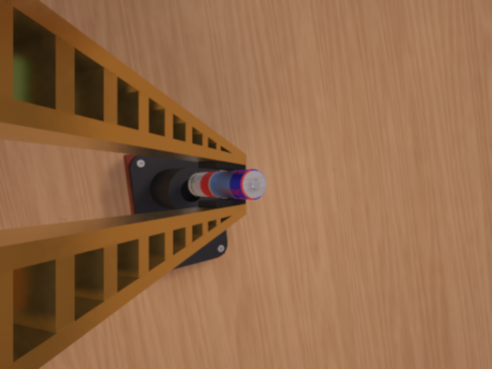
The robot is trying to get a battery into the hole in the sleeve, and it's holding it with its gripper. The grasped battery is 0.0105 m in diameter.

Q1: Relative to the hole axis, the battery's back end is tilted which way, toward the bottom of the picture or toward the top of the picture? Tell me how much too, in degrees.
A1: Up, 1 degree

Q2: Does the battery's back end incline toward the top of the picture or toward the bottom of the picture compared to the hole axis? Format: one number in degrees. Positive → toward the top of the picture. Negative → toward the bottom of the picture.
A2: 1

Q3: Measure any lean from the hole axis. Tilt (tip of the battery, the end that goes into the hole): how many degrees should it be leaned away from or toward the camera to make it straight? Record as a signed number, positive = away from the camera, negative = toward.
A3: 4°

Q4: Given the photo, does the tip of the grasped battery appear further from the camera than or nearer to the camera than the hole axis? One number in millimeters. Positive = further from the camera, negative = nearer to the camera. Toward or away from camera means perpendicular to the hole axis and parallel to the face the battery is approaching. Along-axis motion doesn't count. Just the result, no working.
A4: -0.5

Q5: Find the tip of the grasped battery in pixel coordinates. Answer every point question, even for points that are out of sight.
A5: [198, 184]

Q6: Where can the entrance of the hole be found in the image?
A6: [191, 190]

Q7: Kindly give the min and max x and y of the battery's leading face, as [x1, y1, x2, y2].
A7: [188, 173, 208, 195]

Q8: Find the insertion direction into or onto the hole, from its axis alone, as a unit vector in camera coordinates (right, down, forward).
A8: [-0.50, -0.01, 0.87]

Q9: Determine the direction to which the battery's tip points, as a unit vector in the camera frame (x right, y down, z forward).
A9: [-0.55, 0.00, 0.84]

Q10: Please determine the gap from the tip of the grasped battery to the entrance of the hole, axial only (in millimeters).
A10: 9.6 mm

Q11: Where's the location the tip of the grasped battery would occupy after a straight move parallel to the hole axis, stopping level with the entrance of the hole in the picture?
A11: [191, 184]

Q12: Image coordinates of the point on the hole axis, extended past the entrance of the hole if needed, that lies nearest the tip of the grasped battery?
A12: [199, 191]
